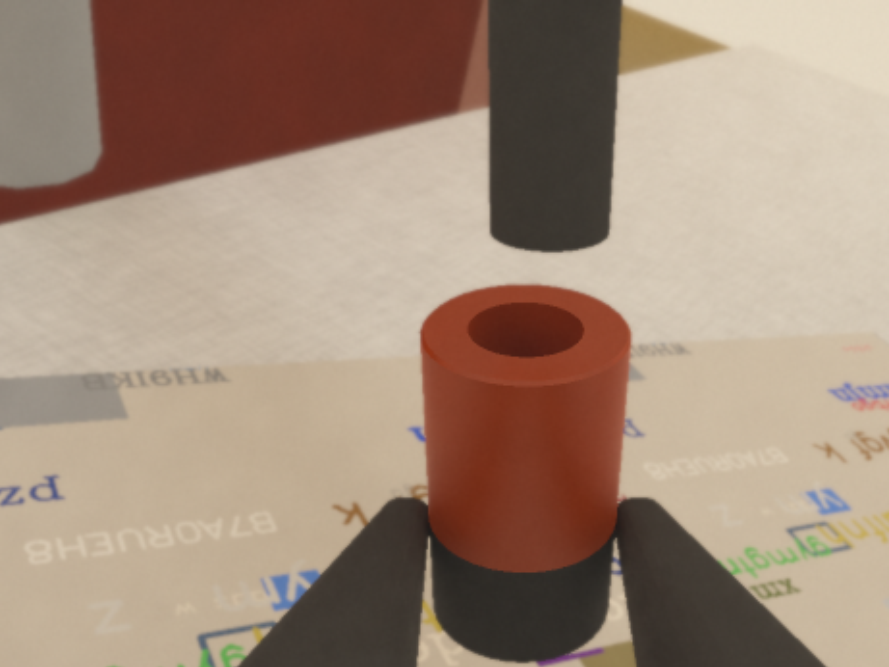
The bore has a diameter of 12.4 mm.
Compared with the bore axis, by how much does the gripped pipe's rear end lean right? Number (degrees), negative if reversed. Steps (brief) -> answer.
Tip at [549, 230]
20 mm back along its center line: [554, 15]
If it were straight, that would be at [556, 17]
The difference has a component of 1.4 px left
At about 11.24 px/mm, that's 1.4 / 11.24 = 0.1 mm
Its rear end leans asin(0.1 / 20) = 0° that way
Answer: 0
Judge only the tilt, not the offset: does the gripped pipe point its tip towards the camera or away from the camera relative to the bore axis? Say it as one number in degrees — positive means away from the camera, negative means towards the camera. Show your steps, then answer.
If it were straight, the gripped pipe would be seen about 67° from end-on
It's seen about 71° from end-on
Its rear end leans 71 - 67 = 4° away from the camera, so its tip points towards the camera
Answer: -4
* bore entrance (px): [525, 328]
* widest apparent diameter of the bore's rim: 116 px
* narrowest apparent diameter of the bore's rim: 55 px
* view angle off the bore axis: 62 degrees
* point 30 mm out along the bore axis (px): [531, 32]
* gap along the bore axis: 11.4 mm
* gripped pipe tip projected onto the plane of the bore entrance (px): [546, 332]
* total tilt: 3 degrees
